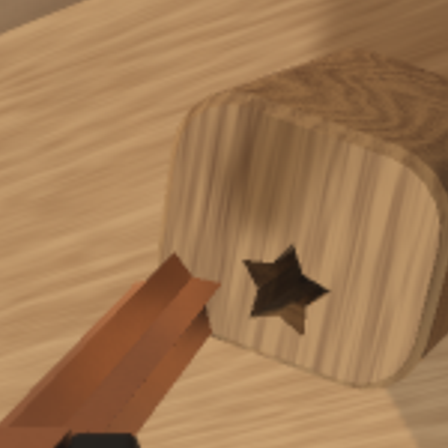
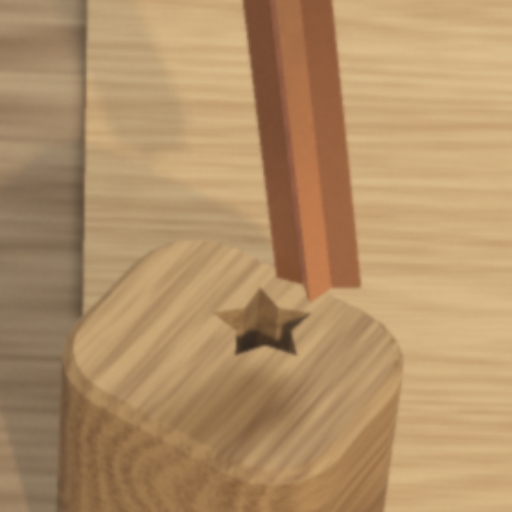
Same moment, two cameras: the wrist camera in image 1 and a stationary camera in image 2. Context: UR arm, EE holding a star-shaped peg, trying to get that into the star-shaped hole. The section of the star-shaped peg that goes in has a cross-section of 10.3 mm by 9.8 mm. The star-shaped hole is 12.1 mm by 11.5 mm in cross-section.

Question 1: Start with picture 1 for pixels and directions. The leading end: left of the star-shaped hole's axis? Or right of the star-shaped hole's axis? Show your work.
Leading end at [181, 296], star-shaped hole at [283, 290]
Gap along the axis ≈ 13.3 mm
Pushed straight in, it lands at [229, 266]
Its miss has a component of 52.2 px left
Scale that way ≈ 7.42 px/mm
Offset = 52.2 / 7.42 = 7.0 mm
Answer: left

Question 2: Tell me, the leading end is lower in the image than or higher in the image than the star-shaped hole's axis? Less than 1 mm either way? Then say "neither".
higher

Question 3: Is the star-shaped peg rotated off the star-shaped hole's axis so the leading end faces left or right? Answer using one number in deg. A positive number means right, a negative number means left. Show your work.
Leading end at [181, 296]
30 mm back along its center line: [95, 396]
If it were straight, that would be at [40, 381]
The difference has a component of 49.9 px right
At about 9.19 px/mm, that's 49.9 / 9.19 = 5.4 mm
Its tail end leans asin(5.4 / 30) = 10° that way, so its leading end points left
Answer: -10

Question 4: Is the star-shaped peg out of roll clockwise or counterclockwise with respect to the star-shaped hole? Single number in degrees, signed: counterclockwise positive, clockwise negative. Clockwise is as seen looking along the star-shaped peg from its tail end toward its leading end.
+16

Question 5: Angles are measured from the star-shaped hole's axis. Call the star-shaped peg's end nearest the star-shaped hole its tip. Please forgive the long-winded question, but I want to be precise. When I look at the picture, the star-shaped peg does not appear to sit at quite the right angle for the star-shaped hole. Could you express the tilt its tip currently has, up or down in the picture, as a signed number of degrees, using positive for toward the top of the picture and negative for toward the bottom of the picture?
+2°

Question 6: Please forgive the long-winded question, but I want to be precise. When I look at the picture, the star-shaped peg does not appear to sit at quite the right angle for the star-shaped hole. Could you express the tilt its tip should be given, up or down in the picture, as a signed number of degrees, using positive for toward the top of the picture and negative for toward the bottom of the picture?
-2°

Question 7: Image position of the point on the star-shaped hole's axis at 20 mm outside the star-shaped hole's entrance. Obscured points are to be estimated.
[213, 339]

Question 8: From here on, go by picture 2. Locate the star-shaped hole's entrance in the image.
[263, 324]

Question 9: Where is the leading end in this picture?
[322, 274]

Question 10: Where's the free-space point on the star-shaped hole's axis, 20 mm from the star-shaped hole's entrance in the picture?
[274, 204]

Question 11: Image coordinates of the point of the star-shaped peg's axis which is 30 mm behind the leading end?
[299, 66]

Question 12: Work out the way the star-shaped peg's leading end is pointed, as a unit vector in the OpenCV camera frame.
[0.12, 0.84, 0.53]

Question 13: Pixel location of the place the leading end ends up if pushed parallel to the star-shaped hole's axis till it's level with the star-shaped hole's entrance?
[313, 353]
